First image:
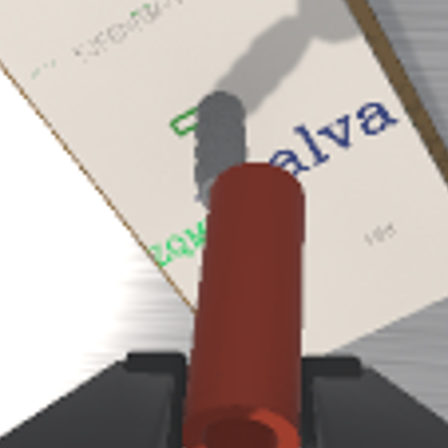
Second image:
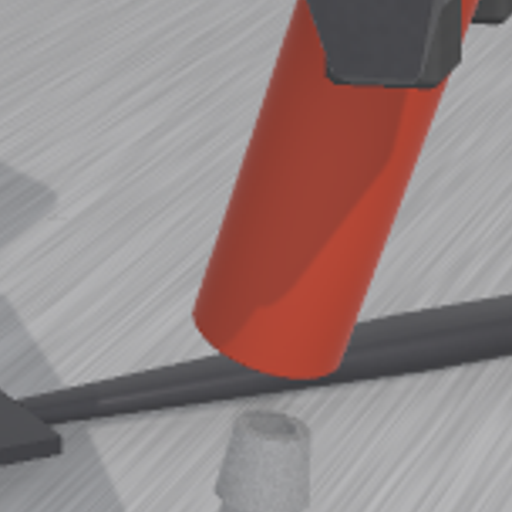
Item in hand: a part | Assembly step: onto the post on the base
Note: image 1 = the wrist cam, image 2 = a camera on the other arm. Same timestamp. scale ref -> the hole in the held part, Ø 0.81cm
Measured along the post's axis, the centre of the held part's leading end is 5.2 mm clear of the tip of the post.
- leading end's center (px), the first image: (257, 197)
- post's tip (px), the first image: (221, 194)
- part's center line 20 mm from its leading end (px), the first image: (249, 315)
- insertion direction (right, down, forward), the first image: [-0.03, -0.57, 0.82]
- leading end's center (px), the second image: (266, 337)
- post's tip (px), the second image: (272, 426)
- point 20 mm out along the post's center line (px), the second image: (310, 170)
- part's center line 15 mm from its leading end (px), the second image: (328, 164)
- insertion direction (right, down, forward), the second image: [-0.13, 0.86, 0.49]
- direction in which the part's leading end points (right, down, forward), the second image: [-0.30, 0.75, 0.59]
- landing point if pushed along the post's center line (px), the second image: (257, 400)
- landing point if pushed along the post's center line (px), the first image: (255, 177)
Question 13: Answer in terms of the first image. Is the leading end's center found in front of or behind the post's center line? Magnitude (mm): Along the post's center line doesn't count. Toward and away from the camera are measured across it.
2.5 mm in front
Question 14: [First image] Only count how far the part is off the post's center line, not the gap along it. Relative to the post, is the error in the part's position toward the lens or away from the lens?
Toward the lens
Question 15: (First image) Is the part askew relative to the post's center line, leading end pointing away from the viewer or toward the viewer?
toward
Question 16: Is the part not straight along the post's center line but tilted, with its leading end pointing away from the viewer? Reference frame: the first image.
no
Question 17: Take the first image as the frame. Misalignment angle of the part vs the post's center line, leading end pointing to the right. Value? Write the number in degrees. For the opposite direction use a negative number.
5
